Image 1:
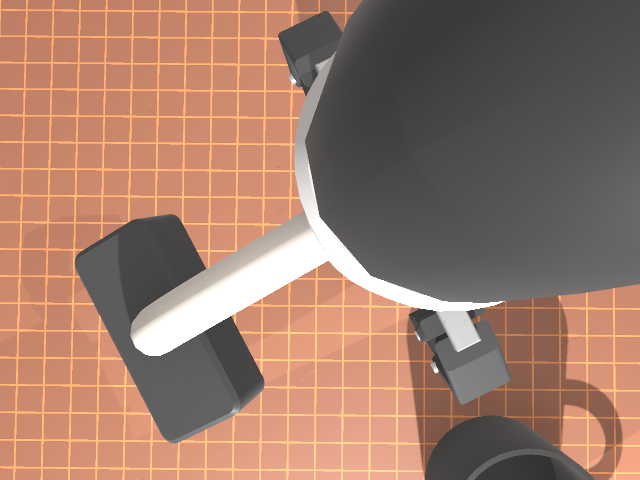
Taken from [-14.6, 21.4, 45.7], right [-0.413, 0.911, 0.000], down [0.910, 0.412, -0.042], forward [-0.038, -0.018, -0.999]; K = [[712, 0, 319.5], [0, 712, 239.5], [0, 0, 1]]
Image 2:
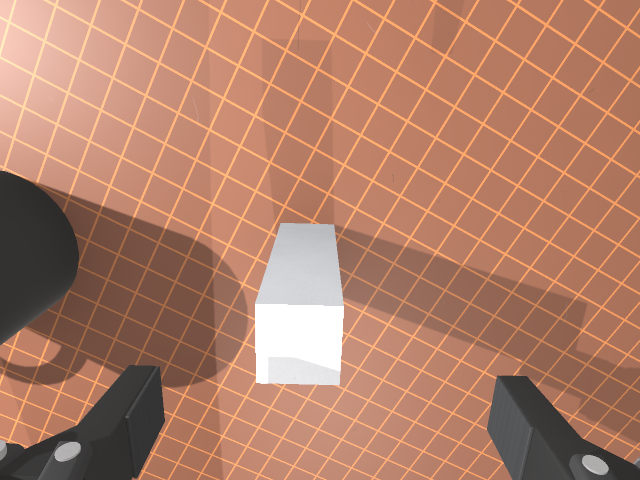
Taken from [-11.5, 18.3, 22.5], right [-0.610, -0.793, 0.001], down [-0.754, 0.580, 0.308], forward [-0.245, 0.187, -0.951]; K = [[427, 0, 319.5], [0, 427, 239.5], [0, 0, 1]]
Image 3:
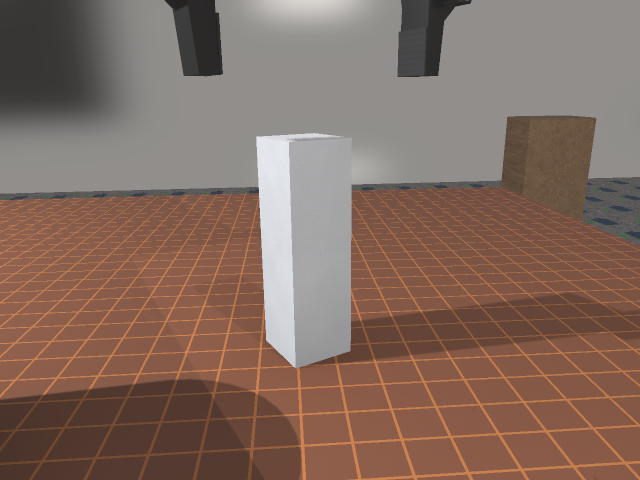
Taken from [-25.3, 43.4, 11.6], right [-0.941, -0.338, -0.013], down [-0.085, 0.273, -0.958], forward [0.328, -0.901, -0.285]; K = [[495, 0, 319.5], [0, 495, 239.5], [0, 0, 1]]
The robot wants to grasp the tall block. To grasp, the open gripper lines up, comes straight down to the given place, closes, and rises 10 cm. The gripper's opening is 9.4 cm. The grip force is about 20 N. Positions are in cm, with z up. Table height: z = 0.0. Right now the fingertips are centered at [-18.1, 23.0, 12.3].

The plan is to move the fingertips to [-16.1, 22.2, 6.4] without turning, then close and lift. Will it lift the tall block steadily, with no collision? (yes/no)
yes

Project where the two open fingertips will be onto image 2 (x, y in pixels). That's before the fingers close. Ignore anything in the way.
[192, 255] and [425, 262]

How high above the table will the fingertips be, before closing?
6.4 cm

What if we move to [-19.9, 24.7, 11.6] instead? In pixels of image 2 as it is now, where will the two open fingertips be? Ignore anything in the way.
[172, 446] and [465, 454]
